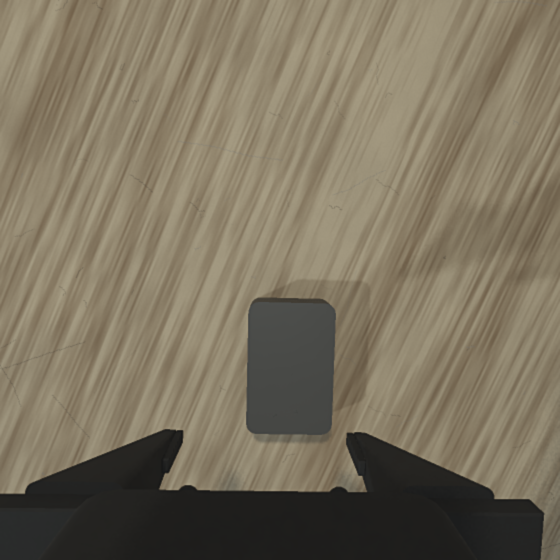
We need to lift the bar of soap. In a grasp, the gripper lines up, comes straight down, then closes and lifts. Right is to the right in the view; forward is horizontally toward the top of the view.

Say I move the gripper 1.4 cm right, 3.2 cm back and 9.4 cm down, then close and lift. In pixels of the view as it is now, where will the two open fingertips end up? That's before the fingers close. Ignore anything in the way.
[241, 413] and [338, 415]

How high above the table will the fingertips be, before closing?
1.3 cm

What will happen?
It's held firmly, and lifts cleanly.

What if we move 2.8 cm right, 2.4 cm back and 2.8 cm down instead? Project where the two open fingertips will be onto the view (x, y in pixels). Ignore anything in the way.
[260, 455] and [393, 457]

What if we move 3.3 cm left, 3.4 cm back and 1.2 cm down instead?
[109, 503] and [259, 505]
